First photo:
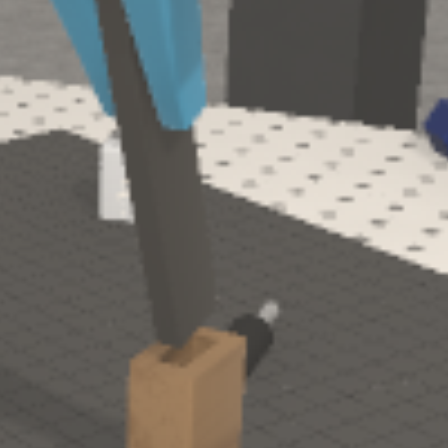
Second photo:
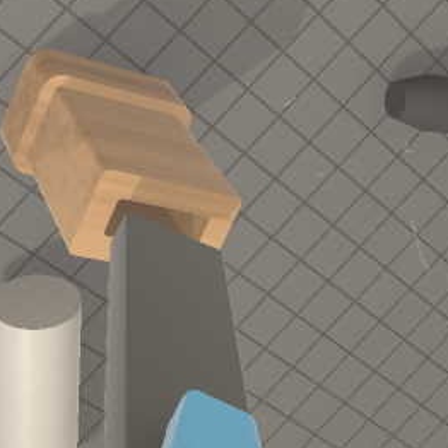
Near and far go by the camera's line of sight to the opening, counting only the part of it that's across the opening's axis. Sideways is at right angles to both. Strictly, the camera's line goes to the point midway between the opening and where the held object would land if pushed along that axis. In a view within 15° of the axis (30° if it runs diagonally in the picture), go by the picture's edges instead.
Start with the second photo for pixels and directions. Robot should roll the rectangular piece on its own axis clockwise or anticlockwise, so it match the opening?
anticlockwise
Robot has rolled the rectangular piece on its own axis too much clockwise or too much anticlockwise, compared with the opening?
clockwise
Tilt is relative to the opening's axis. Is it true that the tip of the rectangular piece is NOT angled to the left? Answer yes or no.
yes
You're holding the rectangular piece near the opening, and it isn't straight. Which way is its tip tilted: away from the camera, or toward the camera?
away
